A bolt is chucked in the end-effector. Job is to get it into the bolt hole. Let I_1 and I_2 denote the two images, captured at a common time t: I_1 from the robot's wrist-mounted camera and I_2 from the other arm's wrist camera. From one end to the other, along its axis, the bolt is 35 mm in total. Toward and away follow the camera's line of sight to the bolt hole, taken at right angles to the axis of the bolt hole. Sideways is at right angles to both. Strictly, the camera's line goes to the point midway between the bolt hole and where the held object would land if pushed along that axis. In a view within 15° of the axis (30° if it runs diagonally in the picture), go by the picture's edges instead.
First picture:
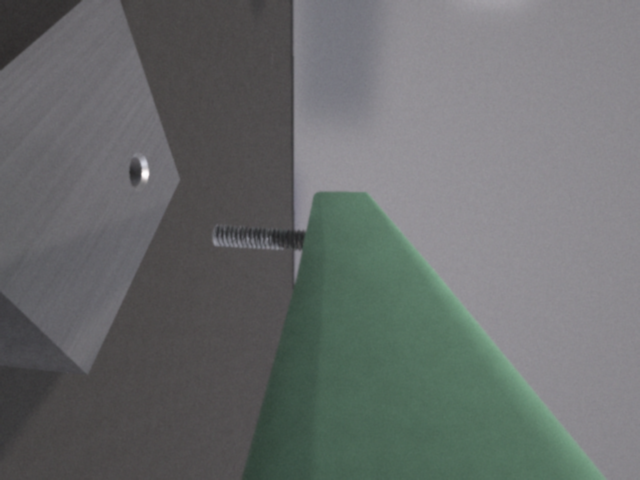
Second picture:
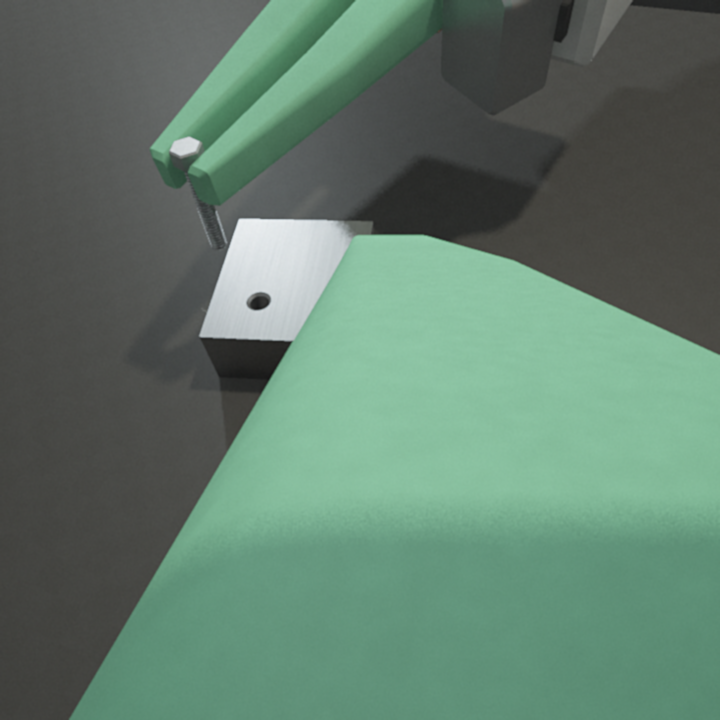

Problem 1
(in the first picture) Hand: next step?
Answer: Move the bolt 13 mm toward the top of the picture and 3 mm to the near side. Then guide it straight in.

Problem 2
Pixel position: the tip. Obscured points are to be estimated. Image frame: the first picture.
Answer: (215, 235)

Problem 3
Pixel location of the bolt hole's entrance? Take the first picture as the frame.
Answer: (139, 172)

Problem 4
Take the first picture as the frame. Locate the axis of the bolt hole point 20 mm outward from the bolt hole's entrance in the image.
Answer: (229, 178)

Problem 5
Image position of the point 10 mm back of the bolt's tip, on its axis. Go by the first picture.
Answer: (259, 237)

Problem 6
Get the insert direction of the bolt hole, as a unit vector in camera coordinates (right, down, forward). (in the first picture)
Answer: [-0.99, -0.08, 0.07]

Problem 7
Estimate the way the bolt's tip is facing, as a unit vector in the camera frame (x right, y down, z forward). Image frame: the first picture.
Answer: [-1.00, -0.06, 0.08]

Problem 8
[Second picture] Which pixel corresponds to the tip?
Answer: (219, 245)

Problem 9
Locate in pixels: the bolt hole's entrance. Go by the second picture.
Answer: (258, 301)

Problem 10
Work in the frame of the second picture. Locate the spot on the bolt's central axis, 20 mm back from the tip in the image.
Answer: (201, 193)

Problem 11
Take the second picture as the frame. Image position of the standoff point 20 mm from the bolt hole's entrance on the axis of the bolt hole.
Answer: (244, 256)

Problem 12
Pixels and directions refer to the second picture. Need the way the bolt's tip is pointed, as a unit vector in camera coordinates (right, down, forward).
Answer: [0.06, 0.57, 0.82]

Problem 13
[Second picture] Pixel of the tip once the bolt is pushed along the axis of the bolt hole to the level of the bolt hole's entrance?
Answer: (233, 283)

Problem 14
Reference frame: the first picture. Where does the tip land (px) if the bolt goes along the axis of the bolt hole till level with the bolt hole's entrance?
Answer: (141, 229)

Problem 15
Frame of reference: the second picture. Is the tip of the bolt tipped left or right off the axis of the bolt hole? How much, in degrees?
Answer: left, 1°

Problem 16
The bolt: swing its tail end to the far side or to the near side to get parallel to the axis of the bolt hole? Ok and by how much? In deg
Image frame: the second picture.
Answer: far side, 1°
